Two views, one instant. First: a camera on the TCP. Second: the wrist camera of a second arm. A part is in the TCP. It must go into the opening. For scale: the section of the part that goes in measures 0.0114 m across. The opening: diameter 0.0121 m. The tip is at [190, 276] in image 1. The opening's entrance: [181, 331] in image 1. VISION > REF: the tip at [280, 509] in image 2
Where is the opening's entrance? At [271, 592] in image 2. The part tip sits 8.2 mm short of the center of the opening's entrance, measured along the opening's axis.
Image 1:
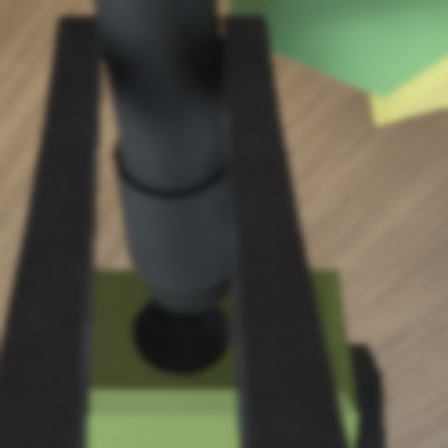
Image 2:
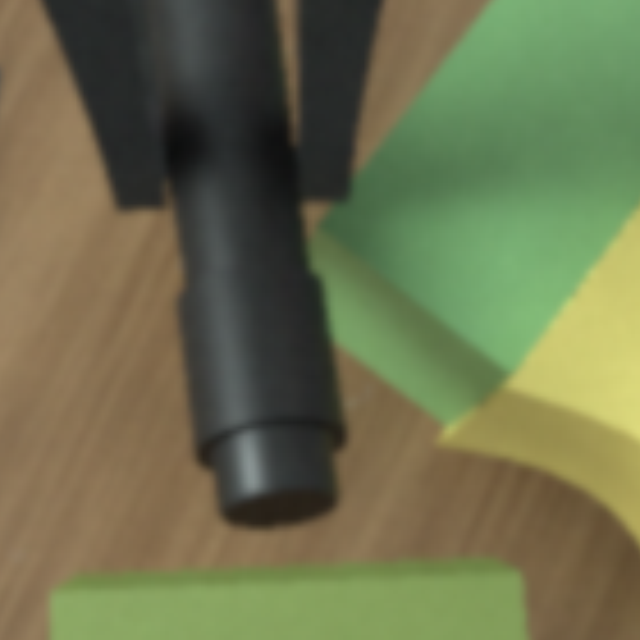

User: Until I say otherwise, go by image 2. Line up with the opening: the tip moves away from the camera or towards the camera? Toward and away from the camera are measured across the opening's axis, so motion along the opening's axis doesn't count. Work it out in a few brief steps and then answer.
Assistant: Image 2: tip at [280, 509], opening at [271, 592]
Image 1: tip at [190, 276], opening at [181, 331]
Let g be the gap along the axis, d the offset away from image 2's camera, and s the offset to the right in image 2
s ≈ 1.1 mm
In image 2 it looks 7.5 mm out along the axis: 0.96 g - 0.27 d = 7.5
In image 1 it looks 6.4 mm out along the axis: 0.6 g + 0.8 d + 0.02 s = 6.4
Solving: g = 8.3 mm, d = 1.7 mm
So: towards
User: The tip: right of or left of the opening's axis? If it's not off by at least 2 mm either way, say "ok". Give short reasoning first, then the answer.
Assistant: Tip at [280, 509], opening at [271, 592]
Gap along the axis ≈ 8.2 mm
Pushed straight in, it lands at [283, 597]
Its miss has a component of 12.2 px right
Scale that way ≈ 11.2 px/mm
Offset = 12.2 / 11.2 = 1.1 mm
So: ok
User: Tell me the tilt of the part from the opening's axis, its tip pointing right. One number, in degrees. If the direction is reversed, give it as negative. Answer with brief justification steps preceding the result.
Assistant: Tip at [280, 509]
50 mm back along its center line: [216, 47]
If it were straight, that would be at [261, 40]
The difference has a component of 45.3 px left
At about 9.86 px/mm, that's 45.3 / 9.86 = 4.6 mm
Its rear end leans asin(4.6 / 50) = 5° that way, so its tip points right
So: 5
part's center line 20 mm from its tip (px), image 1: [175, 160]
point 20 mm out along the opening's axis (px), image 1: [182, 222]
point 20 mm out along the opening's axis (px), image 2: [263, 383]
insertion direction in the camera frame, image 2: [0.04, 0.93, -0.37]
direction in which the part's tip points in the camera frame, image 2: [0.13, 0.92, -0.37]
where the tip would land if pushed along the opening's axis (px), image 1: [189, 319]
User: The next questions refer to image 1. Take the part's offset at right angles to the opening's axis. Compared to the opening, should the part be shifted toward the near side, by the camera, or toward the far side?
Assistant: Toward the near side, 1.8 mm.
